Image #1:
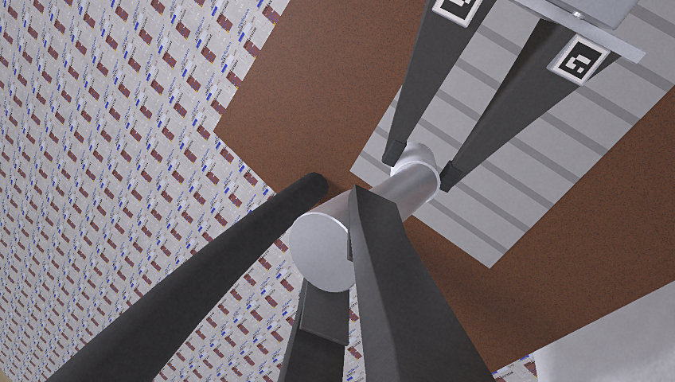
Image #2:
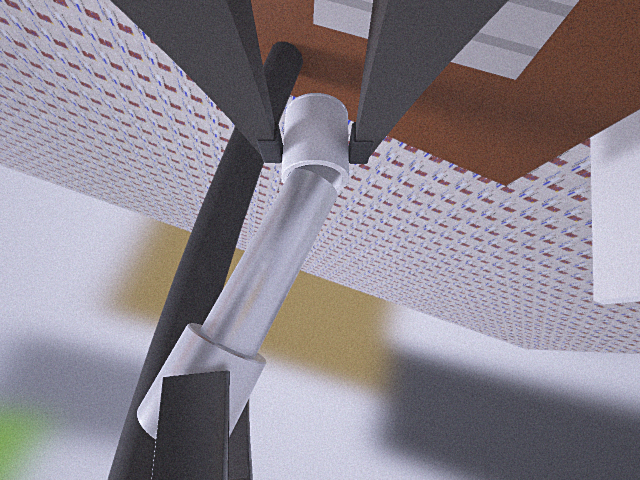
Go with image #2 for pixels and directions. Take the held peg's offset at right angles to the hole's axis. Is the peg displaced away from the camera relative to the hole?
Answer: No
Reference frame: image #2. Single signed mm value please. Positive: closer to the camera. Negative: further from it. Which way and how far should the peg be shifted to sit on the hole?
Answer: -3.9
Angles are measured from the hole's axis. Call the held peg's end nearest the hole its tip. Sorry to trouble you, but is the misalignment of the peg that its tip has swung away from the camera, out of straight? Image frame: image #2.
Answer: No
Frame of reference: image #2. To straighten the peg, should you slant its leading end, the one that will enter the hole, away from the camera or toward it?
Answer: away
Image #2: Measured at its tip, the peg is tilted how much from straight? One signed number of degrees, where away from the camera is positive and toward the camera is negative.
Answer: -4°
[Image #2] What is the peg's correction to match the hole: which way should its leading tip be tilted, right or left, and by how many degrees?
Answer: Left, 25 degrees
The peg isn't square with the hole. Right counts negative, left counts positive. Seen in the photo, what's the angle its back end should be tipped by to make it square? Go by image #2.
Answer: -25°
